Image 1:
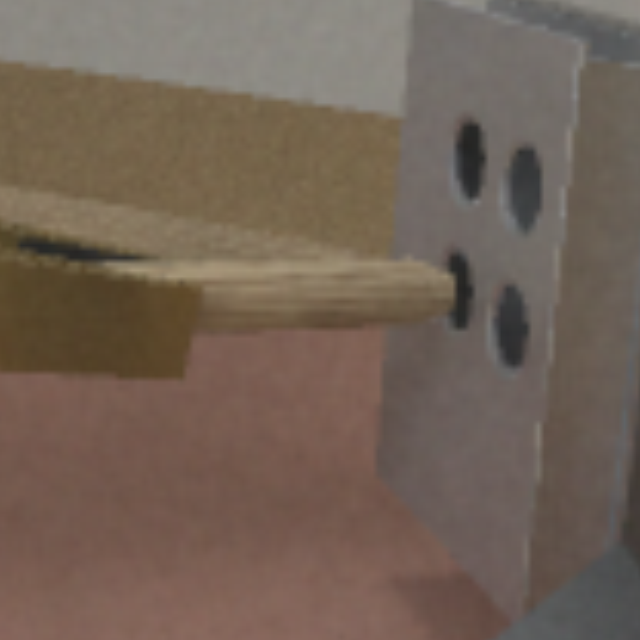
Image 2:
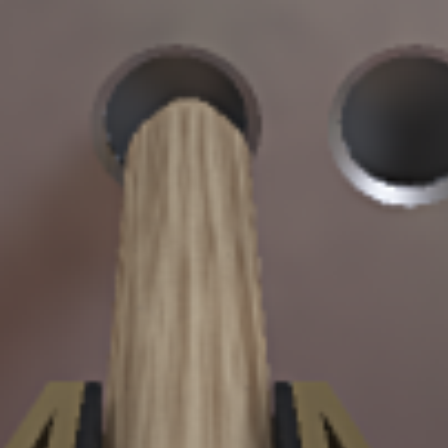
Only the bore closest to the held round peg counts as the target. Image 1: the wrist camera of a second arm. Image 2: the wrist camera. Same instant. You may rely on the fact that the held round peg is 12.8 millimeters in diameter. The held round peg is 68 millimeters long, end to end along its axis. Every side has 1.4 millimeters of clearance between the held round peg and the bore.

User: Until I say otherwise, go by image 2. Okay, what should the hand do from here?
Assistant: Move the held round peg 1 mm left. Then guide it straight in.
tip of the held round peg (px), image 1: [448, 292]
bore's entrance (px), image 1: [453, 290]
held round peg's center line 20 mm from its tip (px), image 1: [350, 294]
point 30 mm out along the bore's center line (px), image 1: [307, 293]
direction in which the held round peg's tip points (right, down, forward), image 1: [0.91, -0.04, 0.42]
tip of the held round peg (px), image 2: [188, 132]
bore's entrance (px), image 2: [175, 126]
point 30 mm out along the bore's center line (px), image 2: [173, 272]
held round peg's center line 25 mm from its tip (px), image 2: [188, 252]
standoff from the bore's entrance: 2 mm
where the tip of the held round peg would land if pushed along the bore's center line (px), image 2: [188, 125]
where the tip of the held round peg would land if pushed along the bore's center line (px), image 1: [456, 291]
